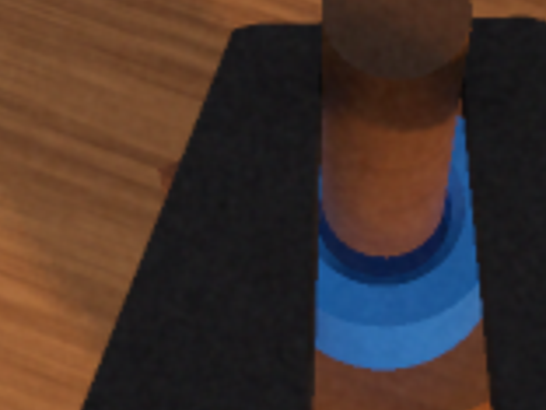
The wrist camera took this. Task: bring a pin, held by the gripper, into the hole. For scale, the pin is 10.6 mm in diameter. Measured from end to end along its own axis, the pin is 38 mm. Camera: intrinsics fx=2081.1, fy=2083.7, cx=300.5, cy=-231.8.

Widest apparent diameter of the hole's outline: 138 px
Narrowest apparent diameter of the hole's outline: 132 px
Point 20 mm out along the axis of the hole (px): [382, 118]
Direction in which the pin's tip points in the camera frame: [0.01, 0.52, 0.85]
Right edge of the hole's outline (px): [451, 204]
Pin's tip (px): [382, 196]
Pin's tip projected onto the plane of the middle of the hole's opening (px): [383, 213]
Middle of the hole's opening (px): [382, 204]

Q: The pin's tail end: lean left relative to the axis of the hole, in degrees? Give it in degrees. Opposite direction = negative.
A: -2
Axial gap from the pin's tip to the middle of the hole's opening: 4.2 mm
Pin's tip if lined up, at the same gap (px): [382, 188]
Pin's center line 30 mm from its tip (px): [393, 55]

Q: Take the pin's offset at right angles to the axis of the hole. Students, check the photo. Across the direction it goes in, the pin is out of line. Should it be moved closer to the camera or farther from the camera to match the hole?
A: Farther
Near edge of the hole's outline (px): [383, 272]
